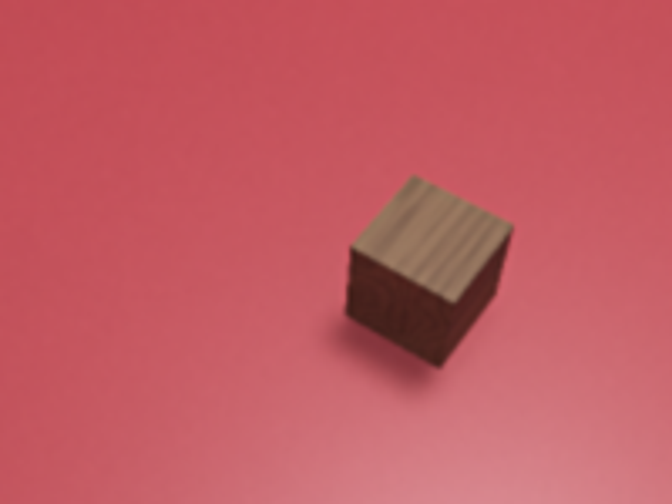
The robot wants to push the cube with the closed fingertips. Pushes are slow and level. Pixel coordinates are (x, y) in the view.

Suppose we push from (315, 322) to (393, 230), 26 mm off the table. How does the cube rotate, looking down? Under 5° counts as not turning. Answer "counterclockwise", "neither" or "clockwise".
clockwise
